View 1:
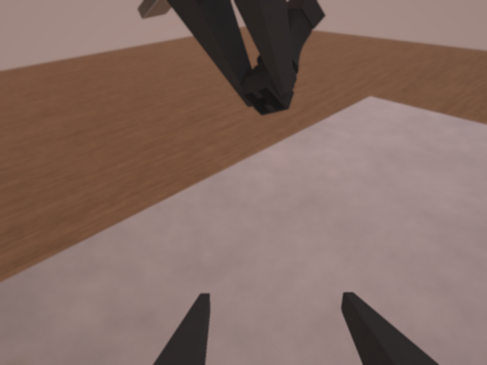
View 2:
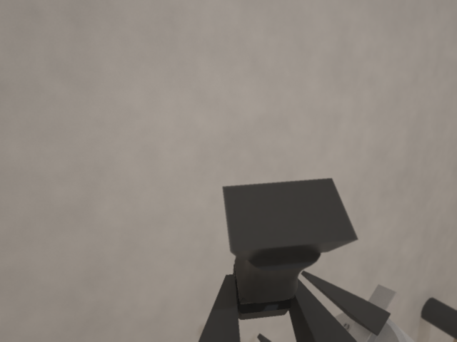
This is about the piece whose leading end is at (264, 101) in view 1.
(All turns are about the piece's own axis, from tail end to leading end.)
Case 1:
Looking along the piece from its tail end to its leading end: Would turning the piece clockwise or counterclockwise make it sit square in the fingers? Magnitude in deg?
clockwise, 5°

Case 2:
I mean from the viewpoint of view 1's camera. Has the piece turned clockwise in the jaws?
yes

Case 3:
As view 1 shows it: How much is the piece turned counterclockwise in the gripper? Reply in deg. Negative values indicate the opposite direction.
-5

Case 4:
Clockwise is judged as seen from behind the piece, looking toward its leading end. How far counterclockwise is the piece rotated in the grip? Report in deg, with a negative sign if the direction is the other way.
5
